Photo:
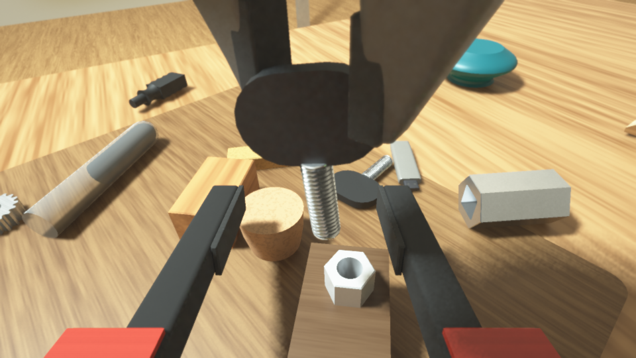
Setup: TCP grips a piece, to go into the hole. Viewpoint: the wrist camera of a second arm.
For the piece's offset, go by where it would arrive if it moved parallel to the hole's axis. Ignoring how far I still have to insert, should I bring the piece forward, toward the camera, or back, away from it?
I should bring it back.
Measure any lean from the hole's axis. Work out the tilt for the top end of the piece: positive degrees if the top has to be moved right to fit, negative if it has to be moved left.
+5°
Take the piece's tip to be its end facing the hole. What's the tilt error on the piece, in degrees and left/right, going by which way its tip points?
5° right
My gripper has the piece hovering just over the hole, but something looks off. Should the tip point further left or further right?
Further left.
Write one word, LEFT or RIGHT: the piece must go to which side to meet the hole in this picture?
RIGHT
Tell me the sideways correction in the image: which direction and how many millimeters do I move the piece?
Right, 7.0 mm
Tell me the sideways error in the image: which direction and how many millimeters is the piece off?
Left, 7.0 mm
